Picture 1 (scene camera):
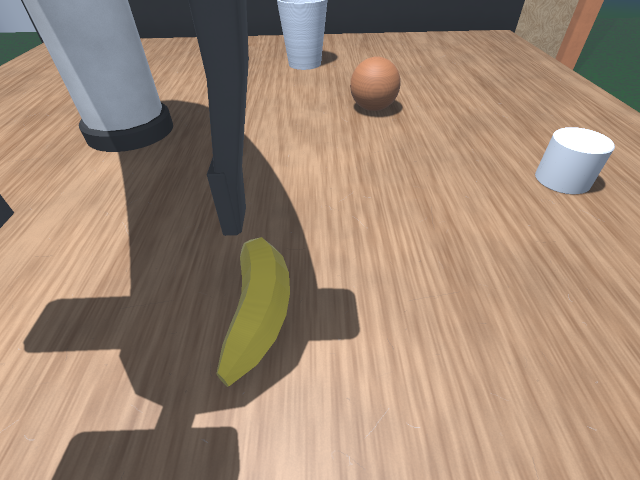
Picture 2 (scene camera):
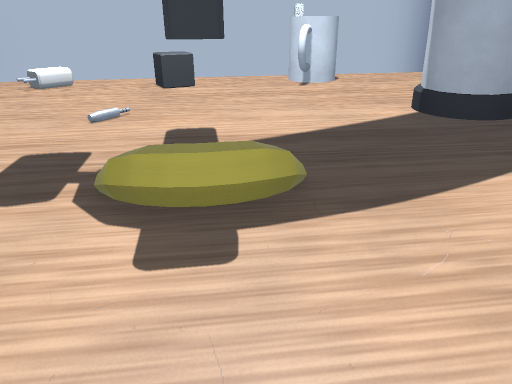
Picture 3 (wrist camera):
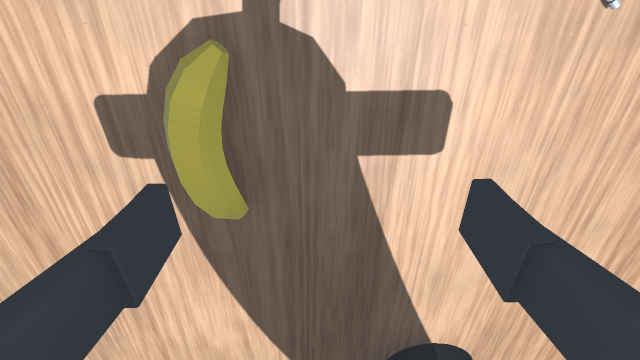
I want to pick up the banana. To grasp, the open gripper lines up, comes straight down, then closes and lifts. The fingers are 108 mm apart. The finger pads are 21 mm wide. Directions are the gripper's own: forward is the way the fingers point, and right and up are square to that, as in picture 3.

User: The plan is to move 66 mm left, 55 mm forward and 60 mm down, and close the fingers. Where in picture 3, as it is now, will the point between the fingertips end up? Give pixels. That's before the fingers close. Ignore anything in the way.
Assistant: (216, 237)

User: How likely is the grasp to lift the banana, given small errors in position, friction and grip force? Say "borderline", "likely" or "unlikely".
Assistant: unlikely

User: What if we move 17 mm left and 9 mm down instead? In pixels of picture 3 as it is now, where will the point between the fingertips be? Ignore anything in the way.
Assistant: (276, 227)

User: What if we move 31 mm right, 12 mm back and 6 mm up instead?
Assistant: (413, 213)

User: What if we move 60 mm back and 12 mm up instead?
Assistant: (321, 345)
